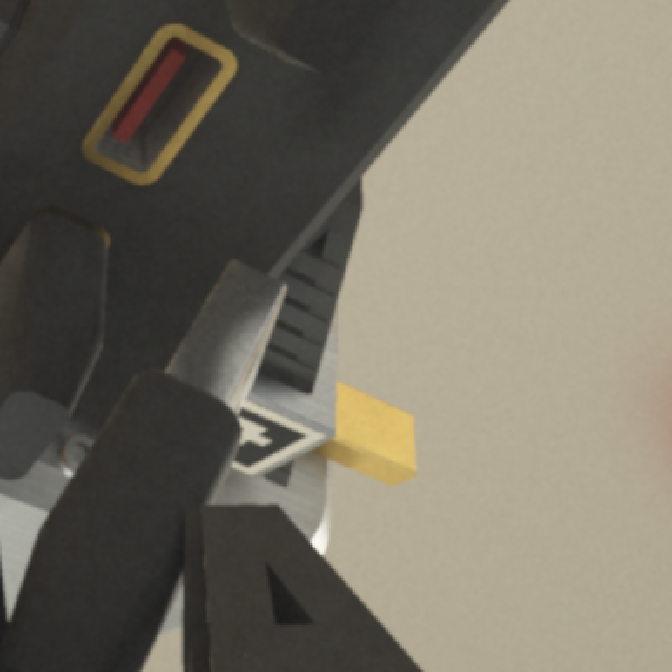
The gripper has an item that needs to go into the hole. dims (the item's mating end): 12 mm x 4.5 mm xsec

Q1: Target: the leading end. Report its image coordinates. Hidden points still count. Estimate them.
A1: (242, 322)
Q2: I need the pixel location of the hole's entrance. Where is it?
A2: (157, 107)
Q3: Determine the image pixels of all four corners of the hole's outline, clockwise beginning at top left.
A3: (171, 33), (226, 63), (144, 175), (92, 149)
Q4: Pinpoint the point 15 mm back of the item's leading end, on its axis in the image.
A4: (156, 484)
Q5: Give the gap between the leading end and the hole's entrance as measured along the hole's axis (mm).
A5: 12.8
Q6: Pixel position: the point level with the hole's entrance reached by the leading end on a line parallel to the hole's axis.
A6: (228, 219)
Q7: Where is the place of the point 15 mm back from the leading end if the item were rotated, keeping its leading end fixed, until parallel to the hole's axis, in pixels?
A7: (266, 495)
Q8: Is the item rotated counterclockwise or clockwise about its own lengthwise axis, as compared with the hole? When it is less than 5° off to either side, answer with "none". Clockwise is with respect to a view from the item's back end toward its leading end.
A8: Counterclockwise
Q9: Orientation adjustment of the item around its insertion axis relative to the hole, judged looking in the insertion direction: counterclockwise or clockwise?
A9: clockwise
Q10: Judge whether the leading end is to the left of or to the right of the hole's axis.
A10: Right
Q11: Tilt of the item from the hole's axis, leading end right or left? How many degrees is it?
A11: 27° right
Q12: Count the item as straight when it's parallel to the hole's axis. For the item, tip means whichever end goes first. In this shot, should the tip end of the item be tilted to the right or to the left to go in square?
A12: It should be tilted to the left.
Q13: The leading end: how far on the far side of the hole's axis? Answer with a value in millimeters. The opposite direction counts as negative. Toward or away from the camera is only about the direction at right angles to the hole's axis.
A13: +11.9
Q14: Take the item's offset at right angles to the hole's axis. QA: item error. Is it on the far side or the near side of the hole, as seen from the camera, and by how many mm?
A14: Far side, 11.9 mm
